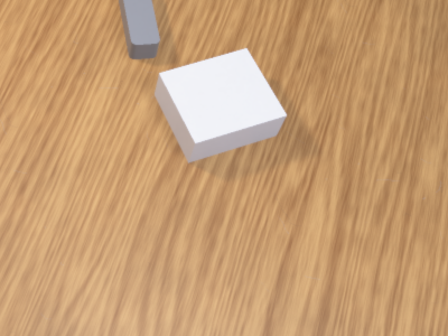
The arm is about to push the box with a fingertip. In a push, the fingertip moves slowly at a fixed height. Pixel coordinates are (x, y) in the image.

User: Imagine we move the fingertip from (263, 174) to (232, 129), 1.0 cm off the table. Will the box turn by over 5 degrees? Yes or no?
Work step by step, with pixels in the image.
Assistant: In the image, it goes mostly up.
The center of mass is at (218, 104).
The push's line passes through the center of mass.
Pushing up, through the center of mass, slides it with almost no turn.
Answer: No
